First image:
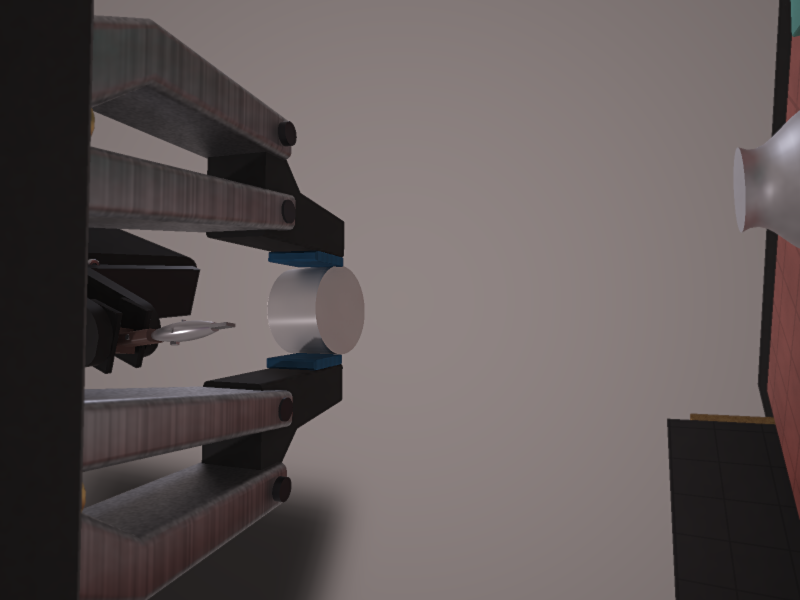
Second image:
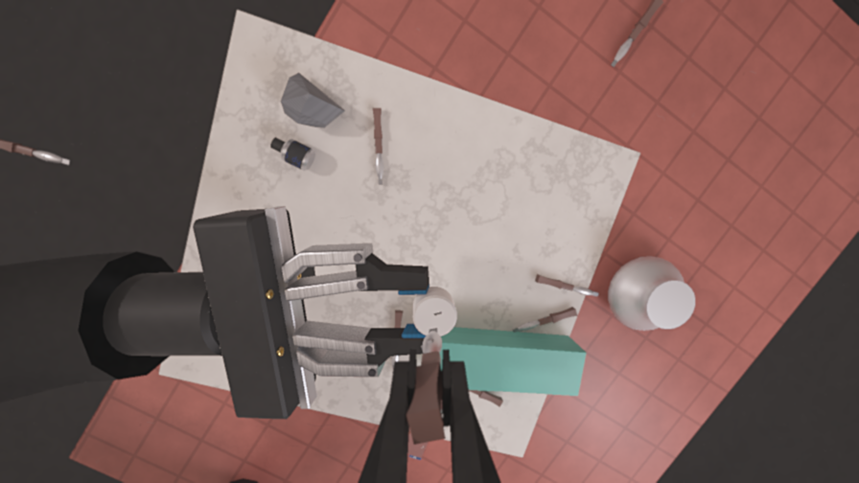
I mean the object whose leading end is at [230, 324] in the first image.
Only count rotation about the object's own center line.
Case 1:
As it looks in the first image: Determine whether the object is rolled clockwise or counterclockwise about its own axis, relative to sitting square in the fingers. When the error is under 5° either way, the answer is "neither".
clockwise
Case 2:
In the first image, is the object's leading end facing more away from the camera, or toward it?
toward
